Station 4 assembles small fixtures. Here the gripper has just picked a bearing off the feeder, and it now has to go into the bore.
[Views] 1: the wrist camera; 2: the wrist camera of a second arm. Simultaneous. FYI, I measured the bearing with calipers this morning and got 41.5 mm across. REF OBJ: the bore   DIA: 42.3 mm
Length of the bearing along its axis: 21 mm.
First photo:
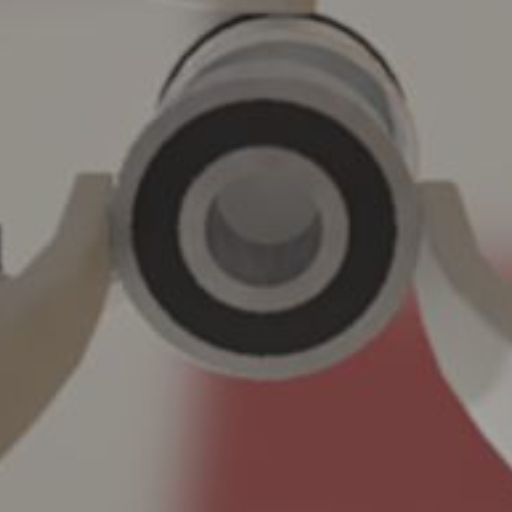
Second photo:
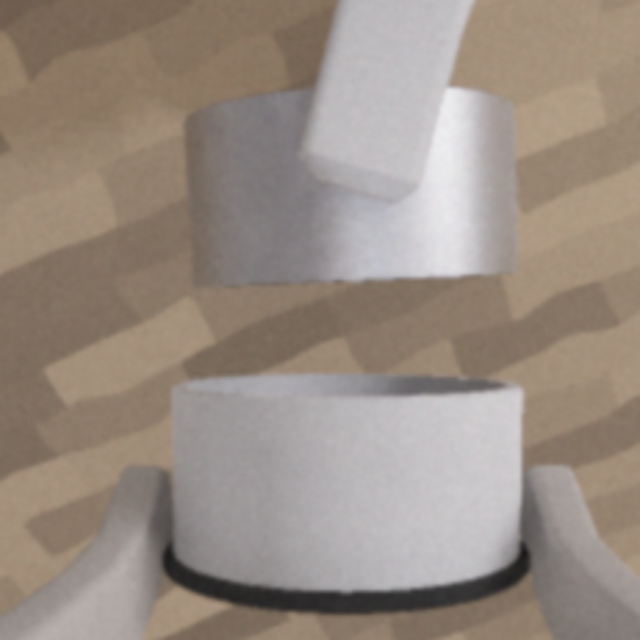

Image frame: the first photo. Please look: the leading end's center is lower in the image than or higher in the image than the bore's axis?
Lower
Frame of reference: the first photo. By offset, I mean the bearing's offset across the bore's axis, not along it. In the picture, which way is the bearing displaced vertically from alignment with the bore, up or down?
Down
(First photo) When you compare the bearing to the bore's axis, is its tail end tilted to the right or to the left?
Left
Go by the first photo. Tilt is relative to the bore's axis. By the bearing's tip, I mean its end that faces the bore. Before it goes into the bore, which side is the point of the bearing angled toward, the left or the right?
It's angled toward the right.
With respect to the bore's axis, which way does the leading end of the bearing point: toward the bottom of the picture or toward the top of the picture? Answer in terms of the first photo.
Down
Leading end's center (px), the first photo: (268, 194)
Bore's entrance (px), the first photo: (282, 166)
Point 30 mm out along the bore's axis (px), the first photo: (285, 220)
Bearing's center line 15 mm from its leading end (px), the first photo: (264, 219)
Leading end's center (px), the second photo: (355, 280)
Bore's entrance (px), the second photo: (346, 383)
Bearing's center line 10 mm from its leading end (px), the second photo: (352, 201)
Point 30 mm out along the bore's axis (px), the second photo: (346, 153)
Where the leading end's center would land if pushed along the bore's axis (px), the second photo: (355, 385)
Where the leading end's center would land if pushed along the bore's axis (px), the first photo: (268, 172)
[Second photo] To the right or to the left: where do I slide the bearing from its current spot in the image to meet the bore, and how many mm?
To the left, 1.1 mm
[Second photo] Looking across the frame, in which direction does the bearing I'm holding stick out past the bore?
To the right.
